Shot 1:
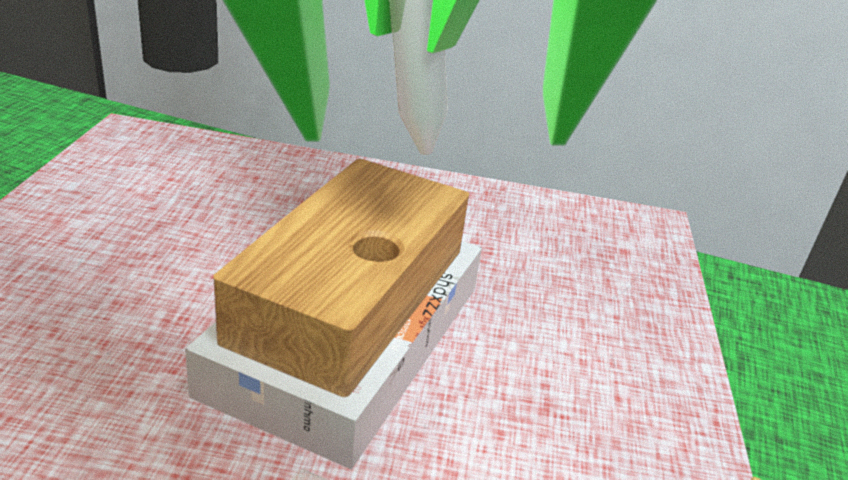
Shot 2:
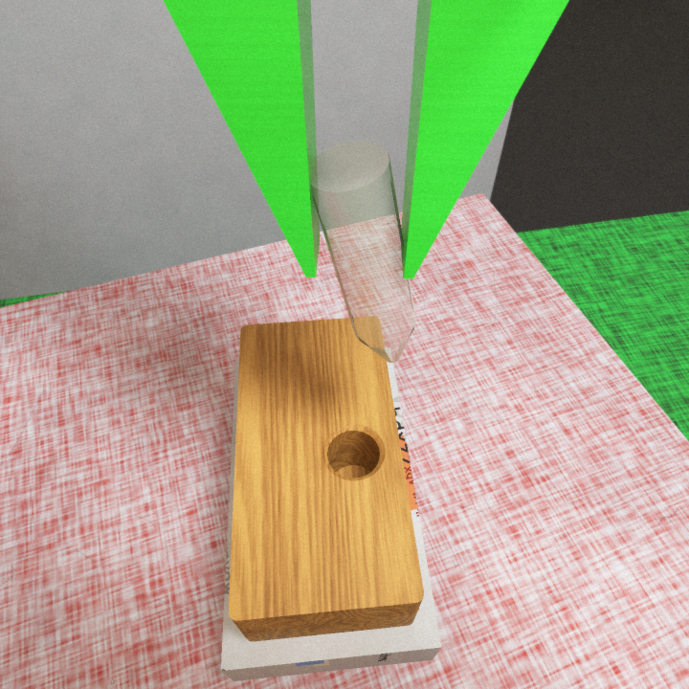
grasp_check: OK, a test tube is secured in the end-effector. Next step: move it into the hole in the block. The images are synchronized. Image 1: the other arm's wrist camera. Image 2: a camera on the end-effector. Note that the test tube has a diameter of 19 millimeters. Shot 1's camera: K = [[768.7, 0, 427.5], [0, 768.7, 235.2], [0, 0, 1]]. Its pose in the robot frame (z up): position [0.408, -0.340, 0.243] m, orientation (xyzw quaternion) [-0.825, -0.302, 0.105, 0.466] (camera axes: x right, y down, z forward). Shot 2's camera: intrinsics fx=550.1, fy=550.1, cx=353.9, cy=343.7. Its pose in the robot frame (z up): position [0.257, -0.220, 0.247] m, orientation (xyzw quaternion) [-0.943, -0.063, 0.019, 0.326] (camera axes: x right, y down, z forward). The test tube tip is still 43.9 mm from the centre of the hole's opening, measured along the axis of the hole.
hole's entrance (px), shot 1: [376, 245]
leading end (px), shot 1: [426, 152]
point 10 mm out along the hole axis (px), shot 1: [378, 225]
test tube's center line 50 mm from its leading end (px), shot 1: [417, 24]
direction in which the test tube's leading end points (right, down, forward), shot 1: [0.06, 0.89, 0.45]
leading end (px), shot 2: [392, 356]
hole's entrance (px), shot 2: [353, 451]
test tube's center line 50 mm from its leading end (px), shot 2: [364, 239]
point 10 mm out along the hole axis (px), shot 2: [353, 438]
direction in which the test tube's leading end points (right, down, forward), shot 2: [0.19, 0.61, 0.77]
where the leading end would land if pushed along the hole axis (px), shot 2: [385, 425]
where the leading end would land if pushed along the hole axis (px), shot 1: [415, 244]
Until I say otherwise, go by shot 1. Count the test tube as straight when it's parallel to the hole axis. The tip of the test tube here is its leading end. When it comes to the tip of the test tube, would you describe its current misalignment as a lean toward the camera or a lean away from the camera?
Toward
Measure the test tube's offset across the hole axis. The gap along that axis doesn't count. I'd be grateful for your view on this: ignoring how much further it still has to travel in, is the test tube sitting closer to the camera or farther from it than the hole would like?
farther
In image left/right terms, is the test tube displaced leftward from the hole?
No
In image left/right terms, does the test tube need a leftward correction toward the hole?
Yes
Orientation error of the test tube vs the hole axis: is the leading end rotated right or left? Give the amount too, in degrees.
right, 10°
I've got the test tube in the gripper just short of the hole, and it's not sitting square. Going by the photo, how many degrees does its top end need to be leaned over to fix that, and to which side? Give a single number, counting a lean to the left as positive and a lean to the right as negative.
-10°
